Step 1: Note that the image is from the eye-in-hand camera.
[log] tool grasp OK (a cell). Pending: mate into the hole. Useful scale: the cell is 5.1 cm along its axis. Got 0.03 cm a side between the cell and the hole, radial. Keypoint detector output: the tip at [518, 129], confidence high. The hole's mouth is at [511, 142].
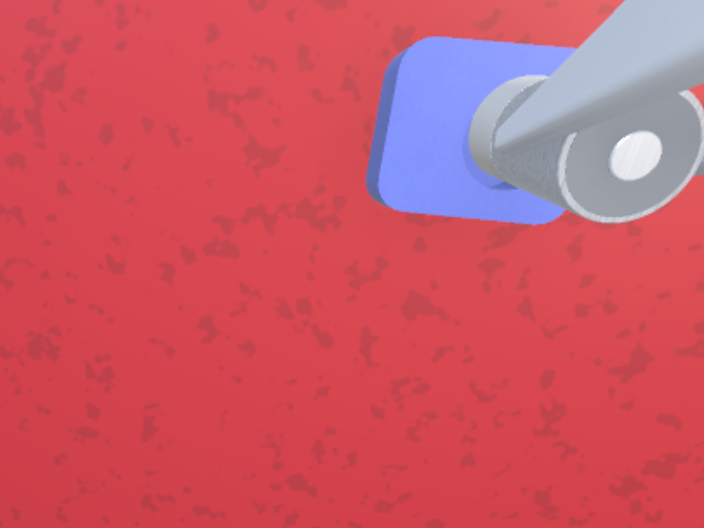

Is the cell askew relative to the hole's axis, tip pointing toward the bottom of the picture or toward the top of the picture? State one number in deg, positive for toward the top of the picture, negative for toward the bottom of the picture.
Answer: 8
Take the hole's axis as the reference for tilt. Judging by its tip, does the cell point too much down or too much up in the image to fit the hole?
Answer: up
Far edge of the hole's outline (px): [561, 138]
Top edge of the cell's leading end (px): [527, 75]
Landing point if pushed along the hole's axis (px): [505, 130]
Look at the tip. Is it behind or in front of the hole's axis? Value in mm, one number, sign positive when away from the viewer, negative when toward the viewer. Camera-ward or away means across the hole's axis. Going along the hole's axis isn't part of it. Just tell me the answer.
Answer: -2.0
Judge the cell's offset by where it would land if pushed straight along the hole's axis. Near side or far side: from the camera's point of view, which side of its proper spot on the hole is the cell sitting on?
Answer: Near side
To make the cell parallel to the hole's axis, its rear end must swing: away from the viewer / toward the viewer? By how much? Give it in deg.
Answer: 0°
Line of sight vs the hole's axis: 23°
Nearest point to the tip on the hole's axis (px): [525, 141]
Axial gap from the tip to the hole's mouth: 8.6 mm
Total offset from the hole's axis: 3.8 mm
